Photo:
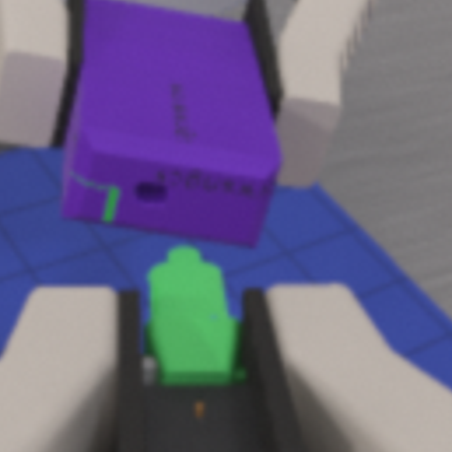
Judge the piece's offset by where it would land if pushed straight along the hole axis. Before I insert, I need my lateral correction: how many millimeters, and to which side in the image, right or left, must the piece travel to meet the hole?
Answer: 3.7 mm, left
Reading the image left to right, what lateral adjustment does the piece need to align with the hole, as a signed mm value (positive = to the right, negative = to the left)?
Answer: -3.7 mm
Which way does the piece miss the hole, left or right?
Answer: right
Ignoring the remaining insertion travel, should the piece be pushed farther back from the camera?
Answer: No.
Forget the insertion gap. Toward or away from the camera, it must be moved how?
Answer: Toward the camera
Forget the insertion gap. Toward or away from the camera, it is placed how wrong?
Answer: Too far away from the camera
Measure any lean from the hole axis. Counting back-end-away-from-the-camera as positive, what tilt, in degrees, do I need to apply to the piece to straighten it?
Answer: 11 degrees
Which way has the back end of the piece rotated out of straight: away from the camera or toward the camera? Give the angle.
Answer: Toward the camera, 11°
